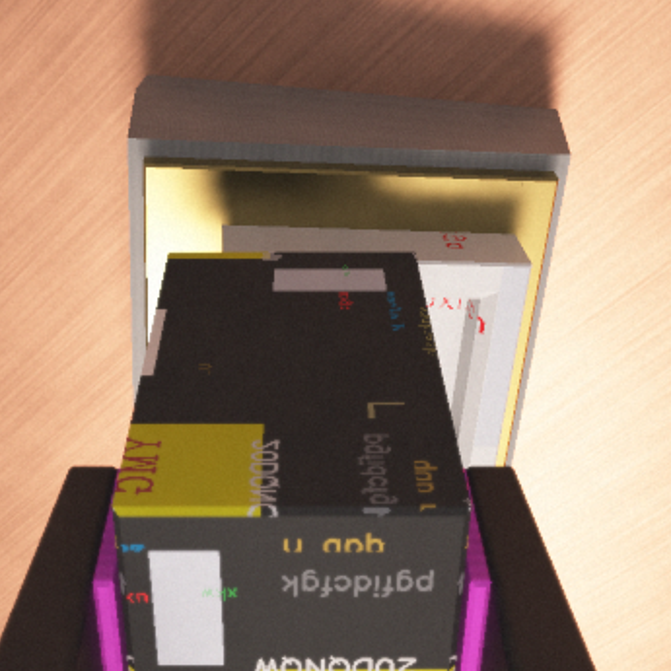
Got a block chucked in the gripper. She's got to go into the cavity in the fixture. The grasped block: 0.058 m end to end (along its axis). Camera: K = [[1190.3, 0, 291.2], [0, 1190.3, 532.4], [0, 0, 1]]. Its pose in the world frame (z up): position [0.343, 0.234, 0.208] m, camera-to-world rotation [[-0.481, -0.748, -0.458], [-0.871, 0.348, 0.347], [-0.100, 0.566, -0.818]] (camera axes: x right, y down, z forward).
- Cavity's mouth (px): (365,398)
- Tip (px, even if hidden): (291,360)
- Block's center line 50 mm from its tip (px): (291,597)
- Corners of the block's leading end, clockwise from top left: (174,254), (409,254), (397,455), (186,455)
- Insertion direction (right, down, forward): [-0.06, -0.58, 0.82]
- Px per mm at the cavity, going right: 6.5
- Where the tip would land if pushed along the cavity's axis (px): (282,296)

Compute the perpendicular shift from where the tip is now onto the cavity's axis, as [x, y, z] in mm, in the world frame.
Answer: [-21.0, -2.6, -2.2]

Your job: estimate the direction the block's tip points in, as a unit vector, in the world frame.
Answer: [0.06, 0.08, -0.99]

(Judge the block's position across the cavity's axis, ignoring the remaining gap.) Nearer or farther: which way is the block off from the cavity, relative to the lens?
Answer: Nearer

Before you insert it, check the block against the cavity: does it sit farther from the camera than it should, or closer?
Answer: Closer

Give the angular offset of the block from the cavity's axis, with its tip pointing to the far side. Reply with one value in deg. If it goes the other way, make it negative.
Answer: 0.7

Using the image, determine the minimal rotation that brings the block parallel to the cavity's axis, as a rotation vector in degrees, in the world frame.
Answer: [3, -2, 0]

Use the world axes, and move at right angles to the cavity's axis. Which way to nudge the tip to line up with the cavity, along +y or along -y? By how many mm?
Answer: -y, 2.6 mm

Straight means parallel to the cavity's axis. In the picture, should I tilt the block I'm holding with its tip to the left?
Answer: Yes

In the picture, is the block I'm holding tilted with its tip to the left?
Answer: No

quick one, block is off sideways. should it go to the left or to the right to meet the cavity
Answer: to the right

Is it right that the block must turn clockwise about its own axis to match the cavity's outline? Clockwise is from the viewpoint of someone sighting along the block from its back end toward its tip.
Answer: Yes
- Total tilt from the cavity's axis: 3.6 degrees
